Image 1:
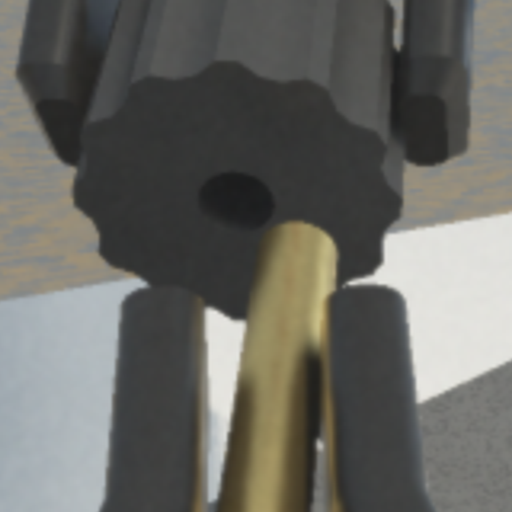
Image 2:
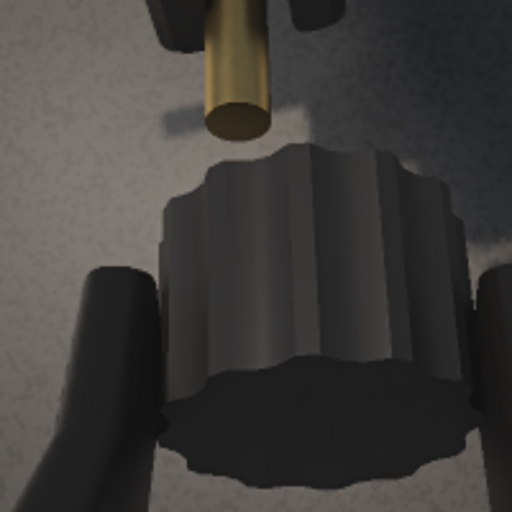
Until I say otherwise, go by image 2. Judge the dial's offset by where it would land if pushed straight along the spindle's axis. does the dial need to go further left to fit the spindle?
yes

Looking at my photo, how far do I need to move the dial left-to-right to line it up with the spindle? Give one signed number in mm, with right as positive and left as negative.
-5.8 mm

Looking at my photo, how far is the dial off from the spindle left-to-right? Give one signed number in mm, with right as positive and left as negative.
+5.8 mm

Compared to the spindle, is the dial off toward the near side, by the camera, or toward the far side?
Toward the far side, 2.7 mm.

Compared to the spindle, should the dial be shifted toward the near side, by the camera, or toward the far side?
Toward the near side, 2.7 mm.

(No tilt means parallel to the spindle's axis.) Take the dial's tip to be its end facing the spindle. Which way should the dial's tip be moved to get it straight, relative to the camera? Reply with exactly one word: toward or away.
toward

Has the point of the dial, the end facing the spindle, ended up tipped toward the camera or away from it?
Away from it

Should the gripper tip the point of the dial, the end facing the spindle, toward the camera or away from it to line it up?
Toward the camera
